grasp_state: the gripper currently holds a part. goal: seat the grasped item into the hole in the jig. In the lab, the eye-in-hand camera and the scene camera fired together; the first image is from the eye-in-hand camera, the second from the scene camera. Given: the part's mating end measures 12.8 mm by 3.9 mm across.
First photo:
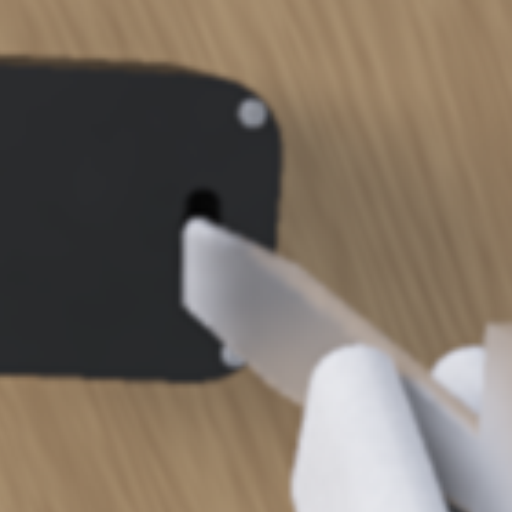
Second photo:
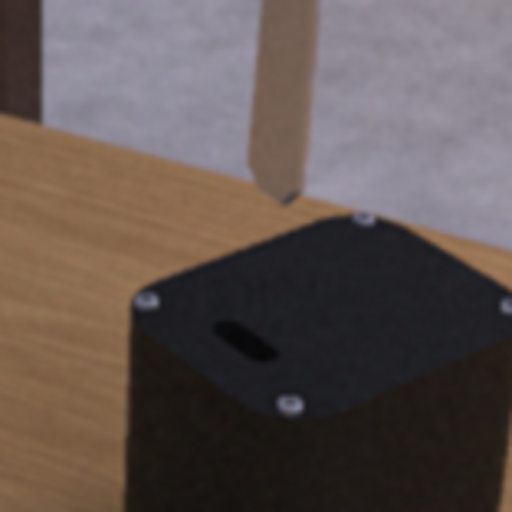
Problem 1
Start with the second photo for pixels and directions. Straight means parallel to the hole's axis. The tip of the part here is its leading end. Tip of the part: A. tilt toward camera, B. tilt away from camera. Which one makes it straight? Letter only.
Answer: A
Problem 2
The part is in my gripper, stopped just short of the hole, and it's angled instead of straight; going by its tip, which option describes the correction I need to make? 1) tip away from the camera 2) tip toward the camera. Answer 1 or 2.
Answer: 2
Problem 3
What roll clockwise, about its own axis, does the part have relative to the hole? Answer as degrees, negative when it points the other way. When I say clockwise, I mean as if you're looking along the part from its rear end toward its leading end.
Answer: -2.1
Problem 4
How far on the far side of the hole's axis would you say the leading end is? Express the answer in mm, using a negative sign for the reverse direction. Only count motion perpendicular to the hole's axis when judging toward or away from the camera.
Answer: 3.2
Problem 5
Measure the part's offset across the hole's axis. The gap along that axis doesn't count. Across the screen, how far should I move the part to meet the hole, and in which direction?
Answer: 3.4 mm to the left
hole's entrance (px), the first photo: (201,234)
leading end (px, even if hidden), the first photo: (194,262)
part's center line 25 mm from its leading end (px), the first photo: (225,284)
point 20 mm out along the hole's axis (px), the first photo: (219,254)
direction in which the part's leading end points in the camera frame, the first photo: [0.00, -0.22, 0.97]
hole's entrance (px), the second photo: (244,341)
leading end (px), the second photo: (274,194)
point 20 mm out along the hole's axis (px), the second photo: (251,241)
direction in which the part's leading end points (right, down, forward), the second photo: [-0.05, 0.86, 0.52]
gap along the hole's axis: 27.5 mm
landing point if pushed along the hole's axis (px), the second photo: (264,332)
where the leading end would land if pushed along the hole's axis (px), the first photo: (172,233)
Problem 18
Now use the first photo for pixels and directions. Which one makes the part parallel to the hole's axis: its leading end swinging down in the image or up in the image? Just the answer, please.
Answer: up
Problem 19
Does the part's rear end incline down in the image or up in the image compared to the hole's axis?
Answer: up
